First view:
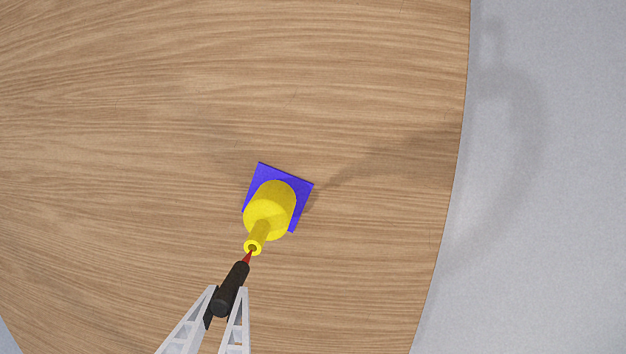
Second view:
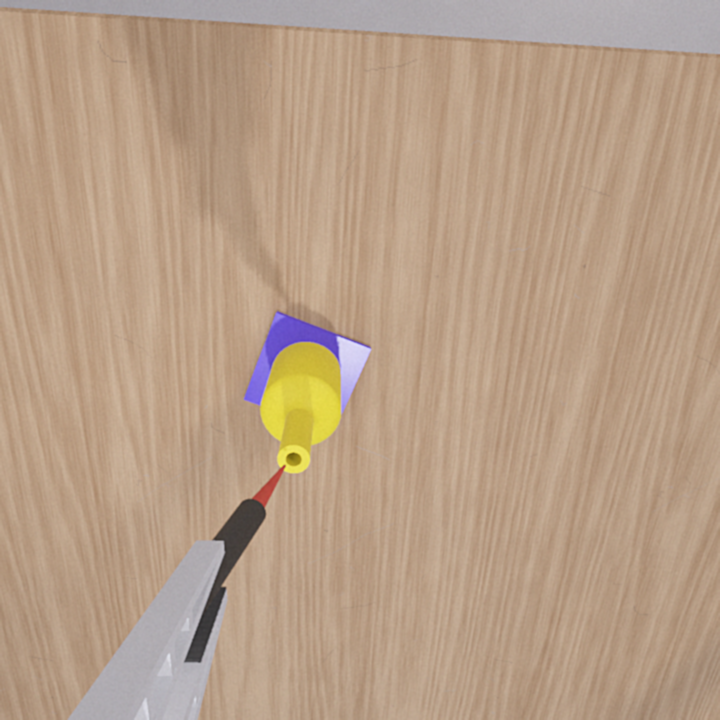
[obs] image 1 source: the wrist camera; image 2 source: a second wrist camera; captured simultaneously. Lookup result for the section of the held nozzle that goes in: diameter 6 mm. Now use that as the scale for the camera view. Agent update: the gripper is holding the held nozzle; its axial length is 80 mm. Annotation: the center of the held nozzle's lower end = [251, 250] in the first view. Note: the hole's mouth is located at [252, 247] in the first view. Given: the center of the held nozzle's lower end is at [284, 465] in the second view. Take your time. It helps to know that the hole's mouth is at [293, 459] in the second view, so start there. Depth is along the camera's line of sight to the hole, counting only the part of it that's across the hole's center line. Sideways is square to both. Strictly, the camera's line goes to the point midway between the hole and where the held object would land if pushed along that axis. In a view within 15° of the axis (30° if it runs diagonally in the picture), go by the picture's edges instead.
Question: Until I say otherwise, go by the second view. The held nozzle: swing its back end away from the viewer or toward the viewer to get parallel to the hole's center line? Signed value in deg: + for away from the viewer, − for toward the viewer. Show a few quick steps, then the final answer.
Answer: Tip at [284, 465]
30 mm back along its center line: [254, 508]
If it were straight, that would be at [275, 516]
The difference has a component of 3.3 px toward the viewer
At about 2.57 px/mm, that's 3.3 / 2.57 = 1.3 mm
Its back end leans asin(1.3 / 30) = 2° that way, so its tip points away from the viewer
Answer: 2
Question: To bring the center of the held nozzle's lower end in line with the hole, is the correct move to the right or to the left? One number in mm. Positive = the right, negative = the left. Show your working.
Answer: Tip at [284, 465], hole at [293, 459]
Gap along the axis ≈ 7.1 mm
Pushed straight in, it lands at [286, 455]
Its miss has a component of 7.7 px to the left
Scale that way ≈ 2.58 px/mm
Offset = 7.7 / 2.58 = 3.0 mm
Answer: 3.0
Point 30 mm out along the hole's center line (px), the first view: [240, 273]
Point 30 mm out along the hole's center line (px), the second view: [286, 506]
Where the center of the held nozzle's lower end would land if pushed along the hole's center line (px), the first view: [254, 244]
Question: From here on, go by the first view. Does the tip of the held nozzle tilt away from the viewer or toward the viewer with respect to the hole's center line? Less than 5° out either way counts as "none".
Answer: Away
